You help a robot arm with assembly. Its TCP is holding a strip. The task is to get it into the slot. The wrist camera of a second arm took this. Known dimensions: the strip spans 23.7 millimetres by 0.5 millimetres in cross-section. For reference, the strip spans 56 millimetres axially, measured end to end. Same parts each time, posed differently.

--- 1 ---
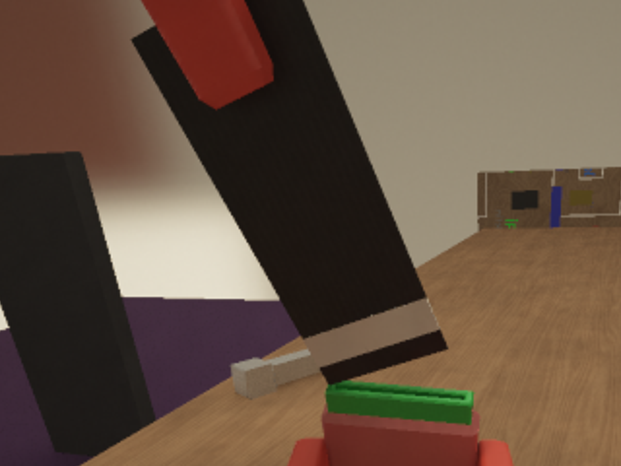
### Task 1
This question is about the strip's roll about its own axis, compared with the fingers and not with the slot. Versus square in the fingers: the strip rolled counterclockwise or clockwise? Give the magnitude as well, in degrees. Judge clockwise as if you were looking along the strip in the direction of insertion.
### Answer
0.0 deg
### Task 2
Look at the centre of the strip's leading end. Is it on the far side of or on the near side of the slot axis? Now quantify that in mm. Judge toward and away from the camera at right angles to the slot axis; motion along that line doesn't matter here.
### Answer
1.1 mm to the far side

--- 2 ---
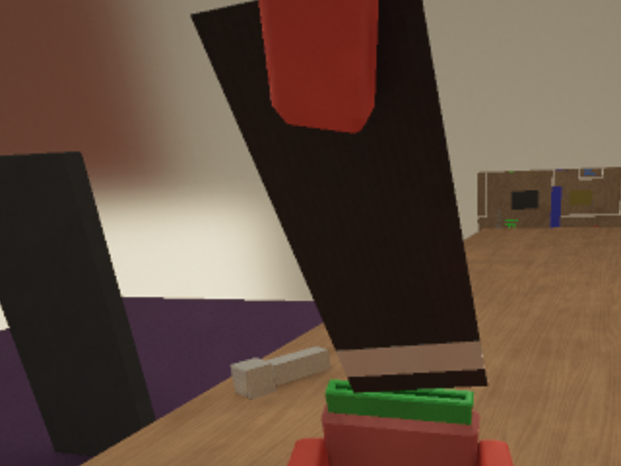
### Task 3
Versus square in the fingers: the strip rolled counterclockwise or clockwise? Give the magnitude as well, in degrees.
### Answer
1.3 deg clockwise
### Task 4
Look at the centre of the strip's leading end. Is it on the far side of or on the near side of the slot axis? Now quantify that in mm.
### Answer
5.6 mm to the near side

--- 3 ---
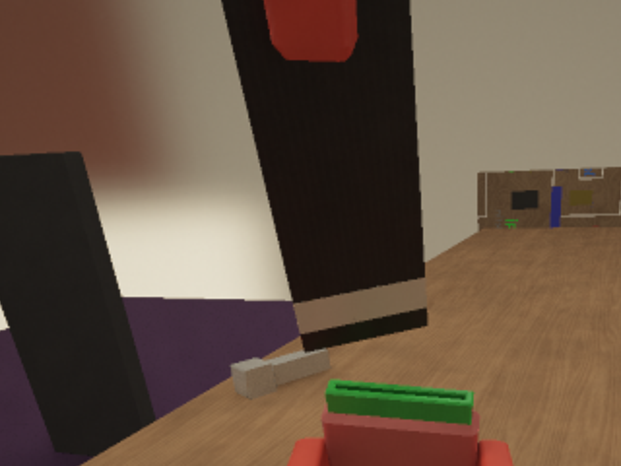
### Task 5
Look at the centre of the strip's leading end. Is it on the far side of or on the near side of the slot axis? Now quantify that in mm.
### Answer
8.5 mm to the far side

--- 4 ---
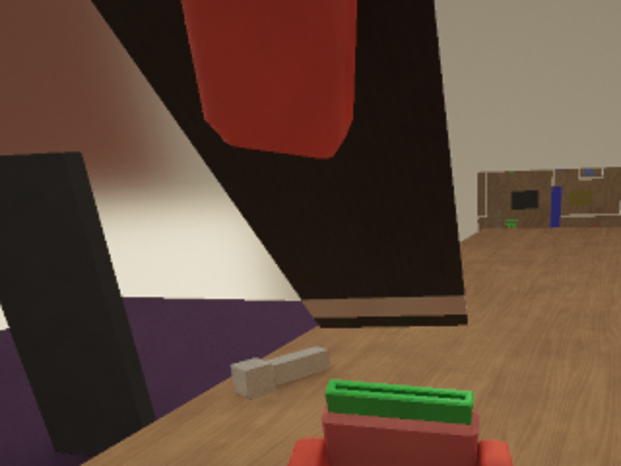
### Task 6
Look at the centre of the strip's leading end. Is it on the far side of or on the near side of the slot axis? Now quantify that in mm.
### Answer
3.8 mm to the near side

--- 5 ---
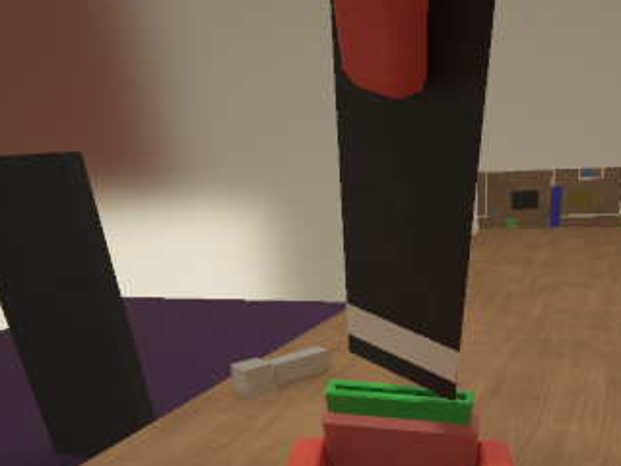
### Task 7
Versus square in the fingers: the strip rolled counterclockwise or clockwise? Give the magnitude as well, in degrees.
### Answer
8.4 deg counterclockwise
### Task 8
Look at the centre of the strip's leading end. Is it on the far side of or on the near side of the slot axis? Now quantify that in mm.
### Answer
0.1 mm to the near side

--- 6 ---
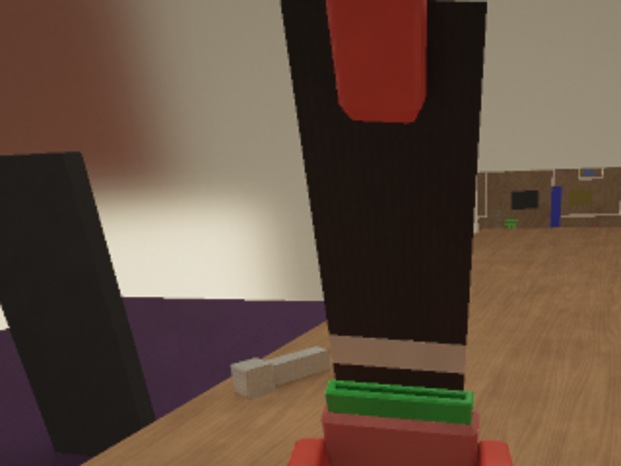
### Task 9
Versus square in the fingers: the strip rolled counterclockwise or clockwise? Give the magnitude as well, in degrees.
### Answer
0.0 deg
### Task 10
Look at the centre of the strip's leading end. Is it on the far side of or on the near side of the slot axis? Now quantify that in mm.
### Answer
0.0 mm

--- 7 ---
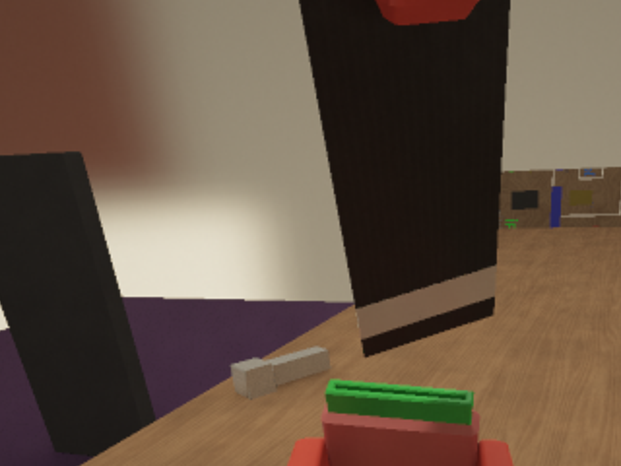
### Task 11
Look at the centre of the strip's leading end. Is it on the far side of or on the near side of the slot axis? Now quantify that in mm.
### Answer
0.6 mm to the near side

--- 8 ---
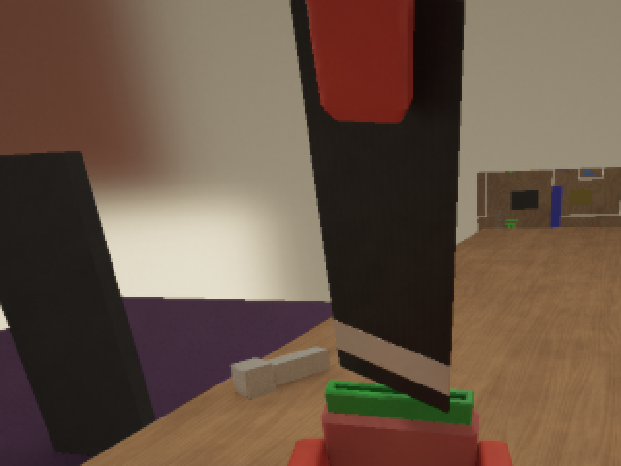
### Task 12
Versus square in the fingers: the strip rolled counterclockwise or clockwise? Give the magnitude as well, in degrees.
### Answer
25.8 deg clockwise
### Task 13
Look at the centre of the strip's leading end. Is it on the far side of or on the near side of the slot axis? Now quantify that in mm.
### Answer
2.5 mm to the near side
